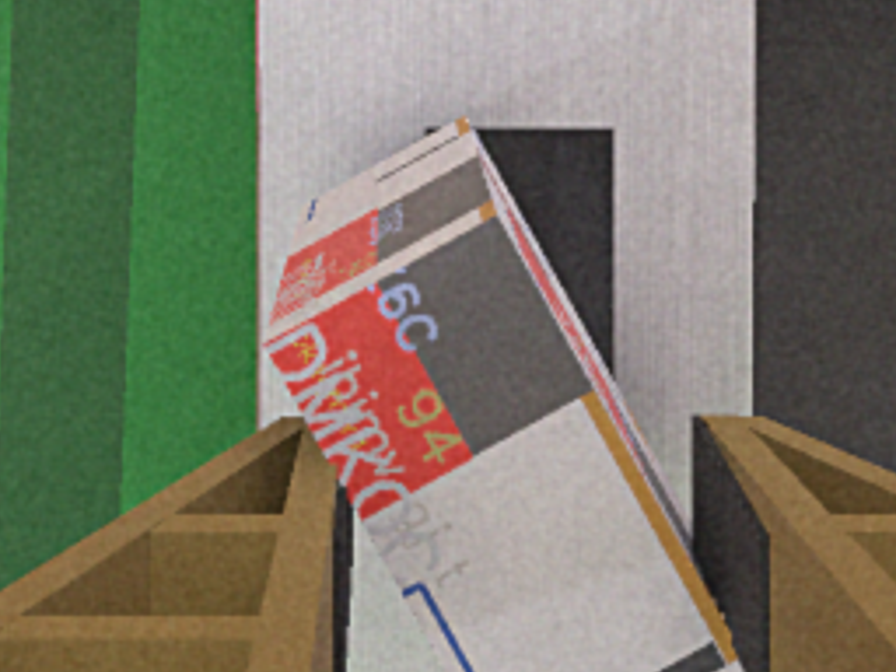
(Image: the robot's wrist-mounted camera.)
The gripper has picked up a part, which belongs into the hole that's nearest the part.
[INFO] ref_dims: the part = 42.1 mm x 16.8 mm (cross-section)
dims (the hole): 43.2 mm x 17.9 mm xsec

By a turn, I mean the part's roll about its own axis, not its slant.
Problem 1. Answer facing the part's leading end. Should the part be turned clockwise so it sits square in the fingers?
No
